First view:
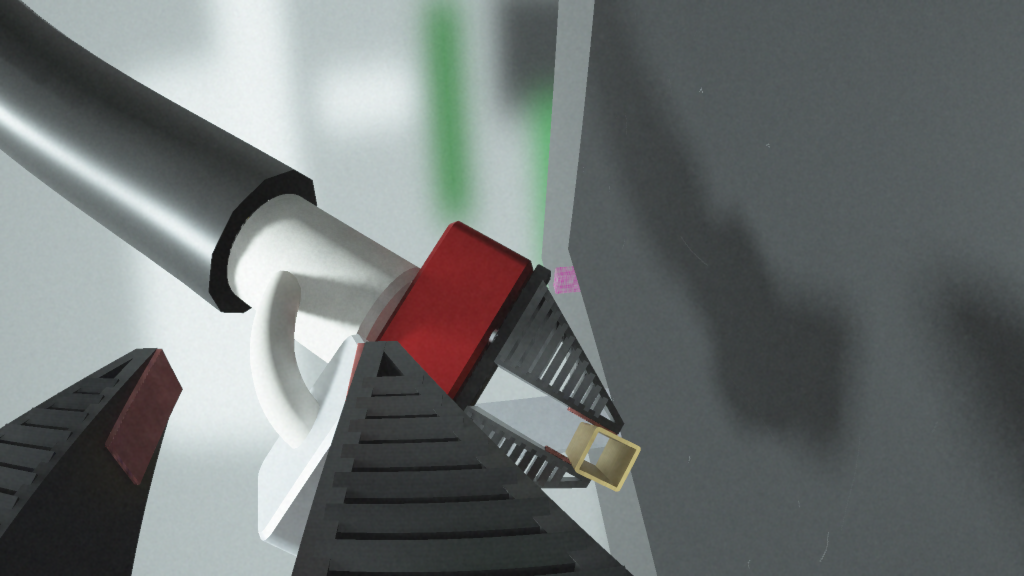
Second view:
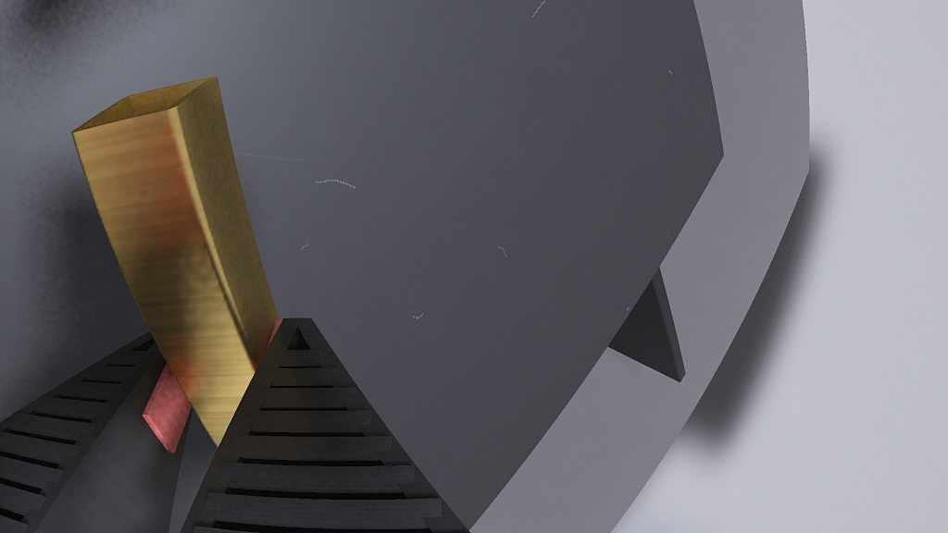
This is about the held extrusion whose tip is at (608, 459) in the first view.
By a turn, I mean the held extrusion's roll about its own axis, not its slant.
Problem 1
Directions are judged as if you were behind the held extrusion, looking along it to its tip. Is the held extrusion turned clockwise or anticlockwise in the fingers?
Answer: Clockwise

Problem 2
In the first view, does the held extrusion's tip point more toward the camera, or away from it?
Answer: Toward

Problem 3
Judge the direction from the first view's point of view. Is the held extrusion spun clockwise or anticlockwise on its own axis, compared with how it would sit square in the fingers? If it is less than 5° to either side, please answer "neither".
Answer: neither
